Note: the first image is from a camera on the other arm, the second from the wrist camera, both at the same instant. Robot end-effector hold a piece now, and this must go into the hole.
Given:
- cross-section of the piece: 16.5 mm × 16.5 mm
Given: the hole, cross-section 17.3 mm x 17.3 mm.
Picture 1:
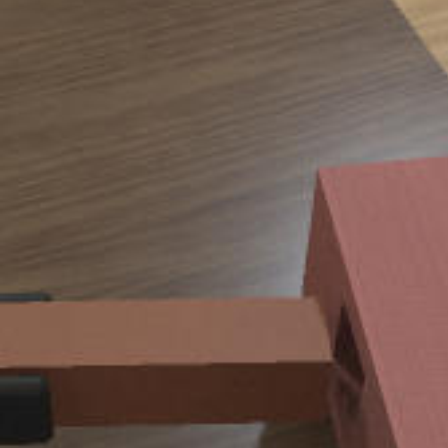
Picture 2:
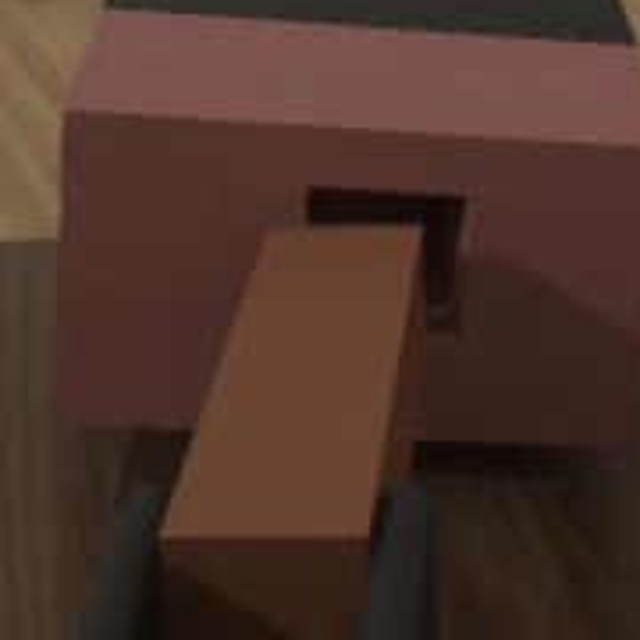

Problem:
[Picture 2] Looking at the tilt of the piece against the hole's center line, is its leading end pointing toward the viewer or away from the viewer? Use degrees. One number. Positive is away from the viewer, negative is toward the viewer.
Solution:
+0.9
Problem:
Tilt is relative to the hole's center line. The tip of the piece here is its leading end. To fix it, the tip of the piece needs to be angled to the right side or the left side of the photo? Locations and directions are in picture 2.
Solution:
It needs to be angled to the left side.
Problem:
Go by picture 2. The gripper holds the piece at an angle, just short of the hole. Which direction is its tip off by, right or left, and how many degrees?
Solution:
Right, 5.6 degrees
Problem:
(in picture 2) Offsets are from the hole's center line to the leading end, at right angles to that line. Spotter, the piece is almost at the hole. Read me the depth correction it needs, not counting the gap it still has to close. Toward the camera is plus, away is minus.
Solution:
+2 mm
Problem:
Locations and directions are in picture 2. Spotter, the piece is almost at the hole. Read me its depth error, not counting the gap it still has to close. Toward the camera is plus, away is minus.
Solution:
-2 mm
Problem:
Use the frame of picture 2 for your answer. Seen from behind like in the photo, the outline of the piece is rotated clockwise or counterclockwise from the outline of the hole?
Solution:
counterclockwise
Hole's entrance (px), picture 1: (348, 366)
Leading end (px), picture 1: (323, 359)
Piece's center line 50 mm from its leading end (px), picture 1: (52, 364)
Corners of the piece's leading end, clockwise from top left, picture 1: (322, 296), (332, 360), (324, 421), (314, 357)
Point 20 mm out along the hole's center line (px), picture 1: (239, 377)
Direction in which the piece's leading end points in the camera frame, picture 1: [1.00, -0.02, 0.02]
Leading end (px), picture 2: (348, 294)
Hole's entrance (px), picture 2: (384, 265)
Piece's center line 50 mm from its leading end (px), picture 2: (286, 551)
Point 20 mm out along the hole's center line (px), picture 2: (385, 351)
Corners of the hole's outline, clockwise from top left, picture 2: (310, 189), (468, 198), (454, 338), (300, 330)
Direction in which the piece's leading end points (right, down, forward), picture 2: [0.00, -0.33, 0.94]
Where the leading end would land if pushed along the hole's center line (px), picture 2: (349, 279)
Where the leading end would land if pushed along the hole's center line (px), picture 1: (342, 357)
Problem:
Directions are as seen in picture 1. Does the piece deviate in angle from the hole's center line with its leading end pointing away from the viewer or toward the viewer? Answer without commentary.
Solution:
Toward
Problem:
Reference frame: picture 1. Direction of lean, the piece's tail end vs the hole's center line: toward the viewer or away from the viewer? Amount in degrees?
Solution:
Away, 2.9°
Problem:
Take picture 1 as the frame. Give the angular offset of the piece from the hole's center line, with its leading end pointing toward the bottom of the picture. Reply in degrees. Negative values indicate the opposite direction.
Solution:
+4.8
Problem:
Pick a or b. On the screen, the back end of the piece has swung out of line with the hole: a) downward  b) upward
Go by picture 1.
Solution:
b
